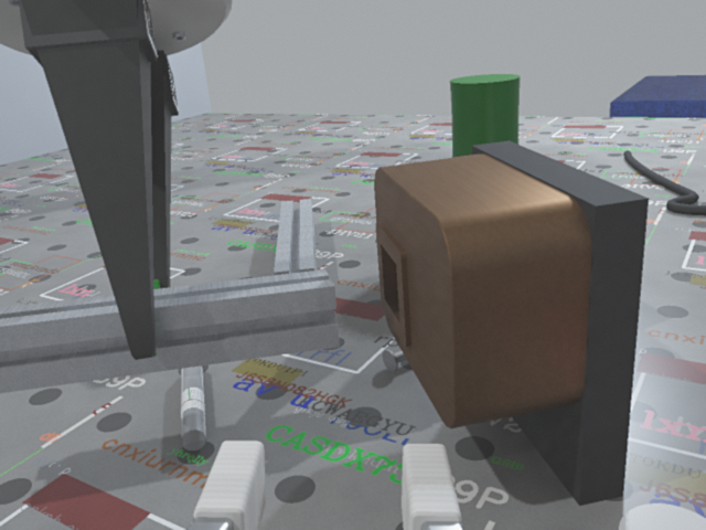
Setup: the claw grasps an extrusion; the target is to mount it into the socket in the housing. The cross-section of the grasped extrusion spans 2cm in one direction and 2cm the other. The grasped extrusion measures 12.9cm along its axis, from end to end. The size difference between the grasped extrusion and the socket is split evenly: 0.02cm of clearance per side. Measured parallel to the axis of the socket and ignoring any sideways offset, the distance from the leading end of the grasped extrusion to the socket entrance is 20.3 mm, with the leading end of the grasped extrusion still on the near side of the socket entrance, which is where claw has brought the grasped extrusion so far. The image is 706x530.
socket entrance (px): (390, 282)
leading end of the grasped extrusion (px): (332, 307)
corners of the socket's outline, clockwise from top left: (380, 243), (396, 264), (400, 323), (384, 298)
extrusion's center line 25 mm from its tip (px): (254, 316)
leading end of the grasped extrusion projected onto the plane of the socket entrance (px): (392, 297)
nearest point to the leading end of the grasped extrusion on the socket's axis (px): (329, 292)
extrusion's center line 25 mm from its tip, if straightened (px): (254, 319)

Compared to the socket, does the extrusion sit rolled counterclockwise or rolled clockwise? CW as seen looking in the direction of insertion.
counterclockwise

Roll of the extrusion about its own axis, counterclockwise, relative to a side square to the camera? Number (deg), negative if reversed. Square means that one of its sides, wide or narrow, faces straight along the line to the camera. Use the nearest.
-19

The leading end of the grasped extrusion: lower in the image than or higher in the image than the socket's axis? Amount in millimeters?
4.8 mm lower

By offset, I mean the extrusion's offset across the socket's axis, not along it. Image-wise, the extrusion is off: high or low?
Low

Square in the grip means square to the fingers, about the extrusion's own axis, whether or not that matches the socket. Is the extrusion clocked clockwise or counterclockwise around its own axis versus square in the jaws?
clockwise

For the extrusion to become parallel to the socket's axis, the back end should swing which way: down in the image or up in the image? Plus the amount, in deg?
2° down

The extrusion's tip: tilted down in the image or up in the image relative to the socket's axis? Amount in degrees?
2° down

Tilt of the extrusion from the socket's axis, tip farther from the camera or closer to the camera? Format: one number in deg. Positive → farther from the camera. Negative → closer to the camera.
+1
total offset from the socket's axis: 4.9 mm
